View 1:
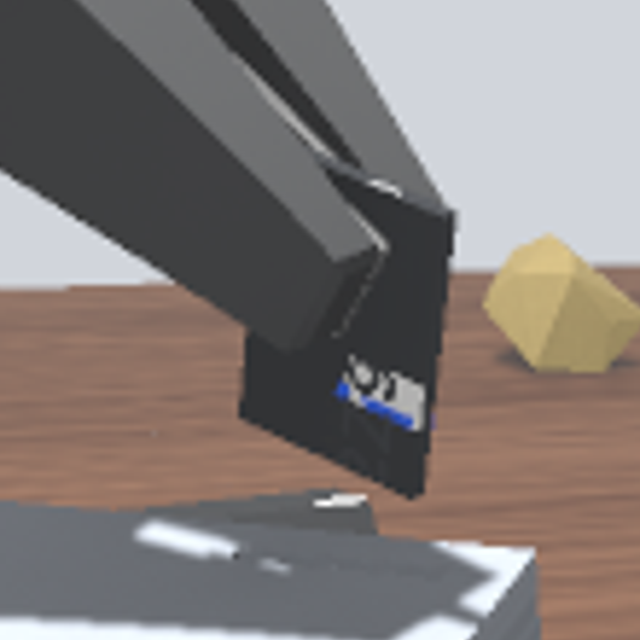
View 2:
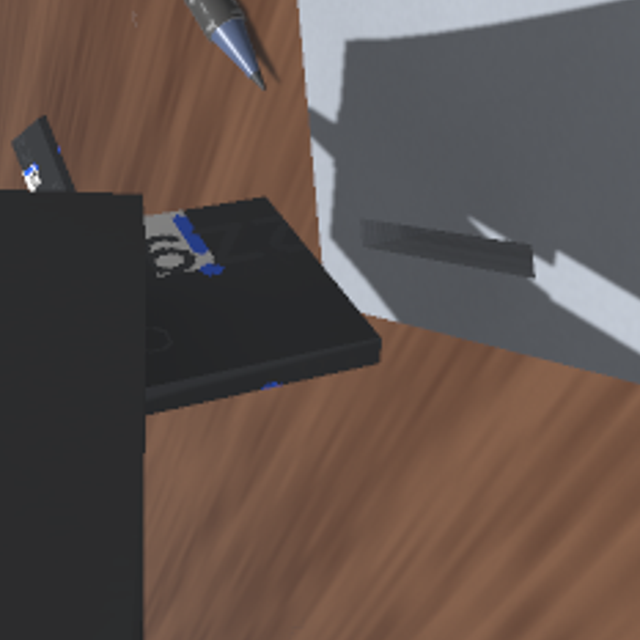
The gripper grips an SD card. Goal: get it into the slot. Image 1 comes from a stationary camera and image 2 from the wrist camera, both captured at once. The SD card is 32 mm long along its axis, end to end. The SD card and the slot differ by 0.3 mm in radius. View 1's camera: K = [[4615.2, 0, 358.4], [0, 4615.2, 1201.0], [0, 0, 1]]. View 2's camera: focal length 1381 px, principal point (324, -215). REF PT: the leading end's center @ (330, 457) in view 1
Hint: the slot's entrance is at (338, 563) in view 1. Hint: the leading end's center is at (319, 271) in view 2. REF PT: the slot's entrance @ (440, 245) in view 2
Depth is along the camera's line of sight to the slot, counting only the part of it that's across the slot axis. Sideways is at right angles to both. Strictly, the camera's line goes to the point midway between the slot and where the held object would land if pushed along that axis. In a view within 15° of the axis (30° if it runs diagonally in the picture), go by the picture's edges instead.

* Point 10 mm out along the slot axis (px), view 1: (331, 477)
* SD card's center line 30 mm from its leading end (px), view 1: (357, 191)
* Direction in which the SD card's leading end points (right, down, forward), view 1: [-0.10, 0.80, 0.59]
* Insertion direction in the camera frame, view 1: [0.07, 0.84, 0.54]
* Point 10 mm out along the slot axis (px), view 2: (343, 267)
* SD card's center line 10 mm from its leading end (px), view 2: (202, 294)
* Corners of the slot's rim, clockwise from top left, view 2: (359, 218), (531, 244), (535, 278), (362, 246)
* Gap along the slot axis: 12.3 mm
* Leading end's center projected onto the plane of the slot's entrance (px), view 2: (439, 244)
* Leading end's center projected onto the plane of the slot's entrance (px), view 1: (338, 563)

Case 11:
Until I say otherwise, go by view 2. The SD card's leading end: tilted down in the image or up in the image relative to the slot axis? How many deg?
Down, 2°

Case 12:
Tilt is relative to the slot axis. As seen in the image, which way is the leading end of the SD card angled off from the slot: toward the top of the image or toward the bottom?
bottom

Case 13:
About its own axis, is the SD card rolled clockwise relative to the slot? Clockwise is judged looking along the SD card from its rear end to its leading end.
Yes

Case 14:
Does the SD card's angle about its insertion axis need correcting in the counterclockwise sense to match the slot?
Yes.

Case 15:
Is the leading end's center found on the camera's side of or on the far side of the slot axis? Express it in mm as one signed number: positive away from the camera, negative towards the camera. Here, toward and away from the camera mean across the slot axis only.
0.0

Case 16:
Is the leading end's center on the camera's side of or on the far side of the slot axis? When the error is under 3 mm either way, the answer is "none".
none

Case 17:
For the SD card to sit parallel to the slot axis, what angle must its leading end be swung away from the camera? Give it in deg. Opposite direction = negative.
10

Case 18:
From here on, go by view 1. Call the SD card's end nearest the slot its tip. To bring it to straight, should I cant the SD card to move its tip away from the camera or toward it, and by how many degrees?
Tip toward the camera, 4°

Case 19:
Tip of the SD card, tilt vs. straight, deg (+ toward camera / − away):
-4°
